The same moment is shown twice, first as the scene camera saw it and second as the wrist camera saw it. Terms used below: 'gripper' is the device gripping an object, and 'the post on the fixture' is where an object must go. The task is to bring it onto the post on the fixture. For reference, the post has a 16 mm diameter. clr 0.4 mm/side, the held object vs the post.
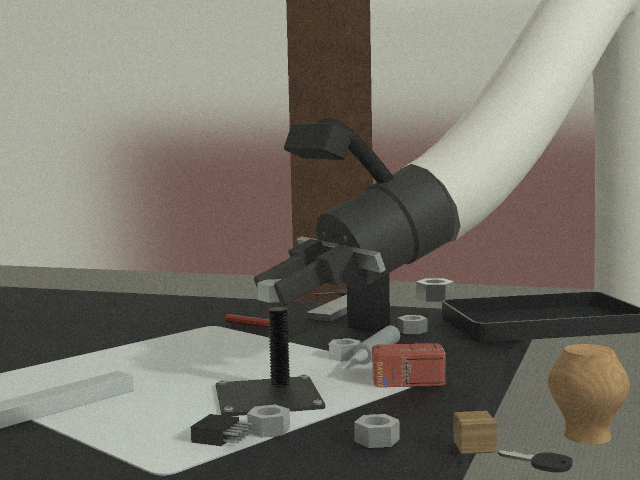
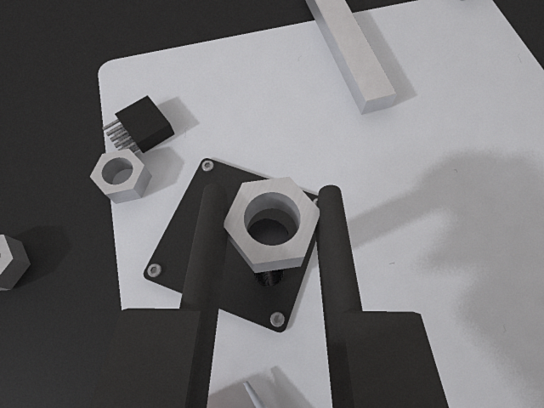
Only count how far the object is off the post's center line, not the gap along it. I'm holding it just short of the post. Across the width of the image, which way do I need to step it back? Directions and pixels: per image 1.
To the right.

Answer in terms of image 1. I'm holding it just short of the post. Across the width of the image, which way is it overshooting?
To the left.

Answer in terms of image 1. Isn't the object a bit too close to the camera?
No
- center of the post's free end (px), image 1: (278, 308)
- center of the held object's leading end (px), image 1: (276, 299)
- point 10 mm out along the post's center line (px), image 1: (277, 296)
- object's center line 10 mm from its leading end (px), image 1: (276, 286)
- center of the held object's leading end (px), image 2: (272, 231)
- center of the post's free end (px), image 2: (267, 238)
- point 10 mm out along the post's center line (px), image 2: (267, 229)
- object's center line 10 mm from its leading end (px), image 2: (272, 222)
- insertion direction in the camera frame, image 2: [0.00, 0.38, 0.93]
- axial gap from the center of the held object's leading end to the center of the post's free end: 7.5 mm
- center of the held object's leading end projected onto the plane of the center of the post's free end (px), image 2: (271, 238)
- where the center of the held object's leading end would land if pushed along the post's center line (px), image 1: (277, 308)
